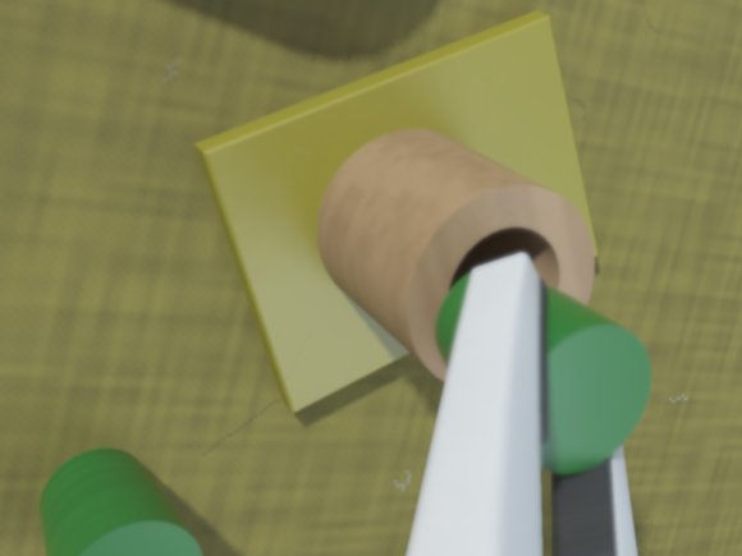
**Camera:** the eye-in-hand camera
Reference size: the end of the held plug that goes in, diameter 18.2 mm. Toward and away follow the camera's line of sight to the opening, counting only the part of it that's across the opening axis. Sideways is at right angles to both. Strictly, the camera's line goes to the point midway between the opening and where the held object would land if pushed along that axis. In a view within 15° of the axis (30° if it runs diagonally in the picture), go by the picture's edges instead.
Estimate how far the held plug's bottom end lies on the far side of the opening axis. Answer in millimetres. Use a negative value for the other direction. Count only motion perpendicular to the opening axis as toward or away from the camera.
-2.0

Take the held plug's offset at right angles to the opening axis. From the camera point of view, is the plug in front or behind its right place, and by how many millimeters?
In front, 2.0 mm

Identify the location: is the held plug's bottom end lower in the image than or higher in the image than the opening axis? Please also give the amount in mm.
4.9 mm lower

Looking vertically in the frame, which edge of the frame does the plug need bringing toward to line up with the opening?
The top edge

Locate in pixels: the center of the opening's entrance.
(505, 288)

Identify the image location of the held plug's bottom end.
(486, 319)

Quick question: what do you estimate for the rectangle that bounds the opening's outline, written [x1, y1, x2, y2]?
[448, 227, 559, 349]

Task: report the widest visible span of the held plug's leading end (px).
116

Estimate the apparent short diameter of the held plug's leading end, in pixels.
89

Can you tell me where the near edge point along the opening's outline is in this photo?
(462, 257)

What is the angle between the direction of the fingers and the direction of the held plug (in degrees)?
35

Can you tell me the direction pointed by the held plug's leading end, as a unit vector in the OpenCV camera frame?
[-0.53, -0.24, 0.81]

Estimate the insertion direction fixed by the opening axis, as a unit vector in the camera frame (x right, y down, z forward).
[-0.53, -0.22, 0.82]

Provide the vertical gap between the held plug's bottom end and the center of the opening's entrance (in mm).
2.9

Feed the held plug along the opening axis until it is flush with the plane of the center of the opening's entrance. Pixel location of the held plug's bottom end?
(476, 311)

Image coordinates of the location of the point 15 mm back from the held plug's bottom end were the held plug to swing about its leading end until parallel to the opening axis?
(544, 363)
